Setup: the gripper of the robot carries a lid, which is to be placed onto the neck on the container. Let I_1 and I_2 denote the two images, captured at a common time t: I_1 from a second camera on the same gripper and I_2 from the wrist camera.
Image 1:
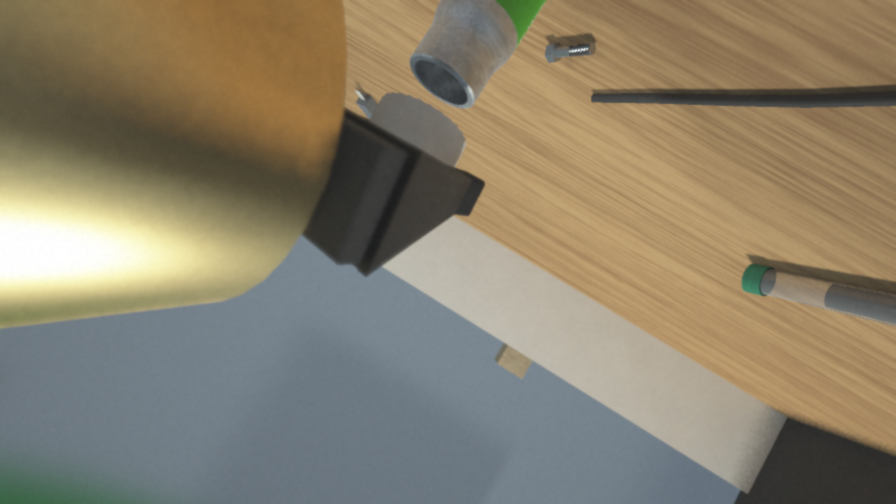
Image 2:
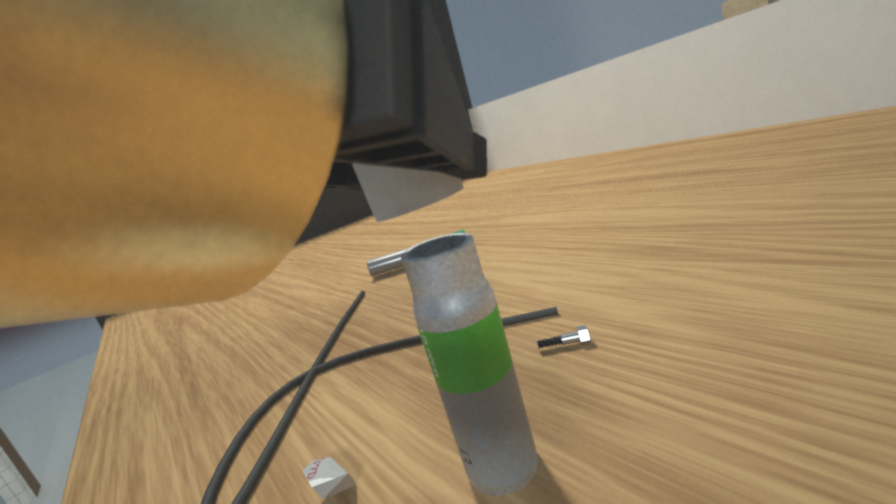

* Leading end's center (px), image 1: [423, 123]
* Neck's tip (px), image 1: [441, 83]
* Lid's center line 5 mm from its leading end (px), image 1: [417, 136]
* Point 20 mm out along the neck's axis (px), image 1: [409, 132]
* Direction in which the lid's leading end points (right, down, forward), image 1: [0.45, -0.89, 0.13]
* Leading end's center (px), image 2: [420, 204]
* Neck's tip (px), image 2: [436, 245]
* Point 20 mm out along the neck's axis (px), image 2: [419, 188]
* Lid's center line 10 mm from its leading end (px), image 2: [408, 175]
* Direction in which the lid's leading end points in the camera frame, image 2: [0.35, 0.91, 0.22]
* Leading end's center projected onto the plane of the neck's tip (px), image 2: [432, 245]
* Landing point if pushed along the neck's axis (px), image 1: [447, 87]
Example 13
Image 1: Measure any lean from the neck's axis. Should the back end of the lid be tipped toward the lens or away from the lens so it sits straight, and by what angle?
Away from the lens, 3.5°
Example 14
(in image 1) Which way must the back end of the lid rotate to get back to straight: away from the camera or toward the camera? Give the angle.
Away from the camera, 3.5°
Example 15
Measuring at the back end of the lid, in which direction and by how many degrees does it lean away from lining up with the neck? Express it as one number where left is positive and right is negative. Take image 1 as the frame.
-4.3°
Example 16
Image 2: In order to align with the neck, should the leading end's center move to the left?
No
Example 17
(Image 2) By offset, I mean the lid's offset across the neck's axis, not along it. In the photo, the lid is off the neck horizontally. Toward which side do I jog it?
The right side
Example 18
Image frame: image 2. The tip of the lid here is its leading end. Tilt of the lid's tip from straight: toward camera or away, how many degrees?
Toward, 3.1°
